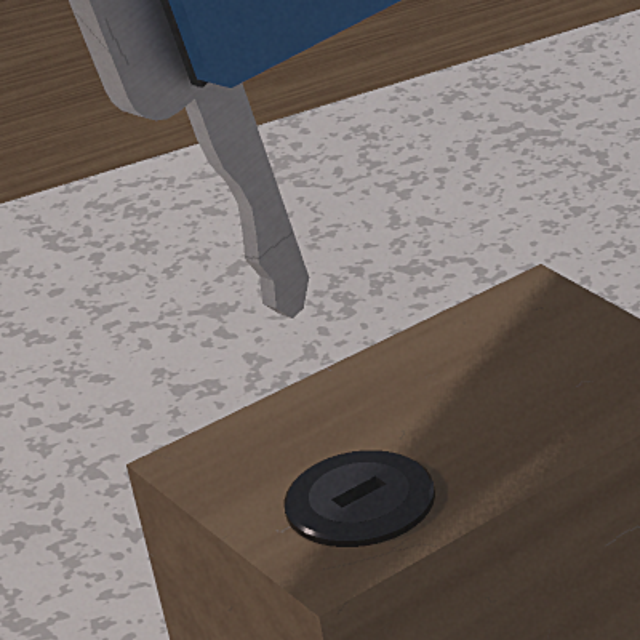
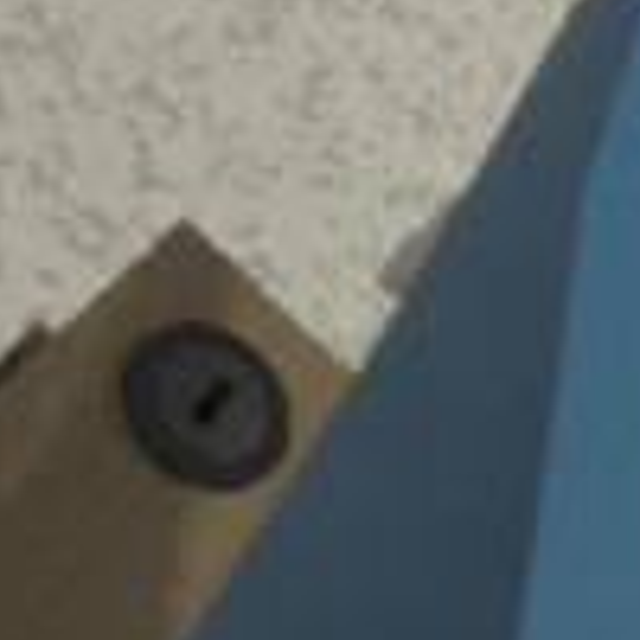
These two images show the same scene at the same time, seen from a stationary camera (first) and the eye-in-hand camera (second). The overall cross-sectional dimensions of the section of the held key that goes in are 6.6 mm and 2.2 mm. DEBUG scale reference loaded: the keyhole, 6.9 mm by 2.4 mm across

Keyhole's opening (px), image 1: (358, 492)
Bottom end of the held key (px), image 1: (291, 311)
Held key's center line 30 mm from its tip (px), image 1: (215, 101)
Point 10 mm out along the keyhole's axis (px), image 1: (348, 428)
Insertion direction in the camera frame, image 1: [0.01, 0.80, 0.60]
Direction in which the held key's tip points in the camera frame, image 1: [0.10, 0.69, 0.71]
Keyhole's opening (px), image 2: (212, 402)
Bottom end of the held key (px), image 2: (387, 285)
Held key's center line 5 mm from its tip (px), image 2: (418, 256)
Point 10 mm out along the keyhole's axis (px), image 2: (258, 370)
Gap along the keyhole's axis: 28 mm
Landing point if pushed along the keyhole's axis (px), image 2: (243, 388)
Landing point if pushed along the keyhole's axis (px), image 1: (325, 501)
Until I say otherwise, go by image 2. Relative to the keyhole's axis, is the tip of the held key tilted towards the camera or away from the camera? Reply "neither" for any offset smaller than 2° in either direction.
Towards
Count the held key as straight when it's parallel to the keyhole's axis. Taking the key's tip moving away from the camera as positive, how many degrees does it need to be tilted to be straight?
9.3°
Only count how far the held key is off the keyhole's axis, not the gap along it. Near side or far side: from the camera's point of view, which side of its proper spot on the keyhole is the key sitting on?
Far side
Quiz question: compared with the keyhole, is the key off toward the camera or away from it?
Away from it
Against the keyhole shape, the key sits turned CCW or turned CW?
CCW
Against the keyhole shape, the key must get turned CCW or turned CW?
CW
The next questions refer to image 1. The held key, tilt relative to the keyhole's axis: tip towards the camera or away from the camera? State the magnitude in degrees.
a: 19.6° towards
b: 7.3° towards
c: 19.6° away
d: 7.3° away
d
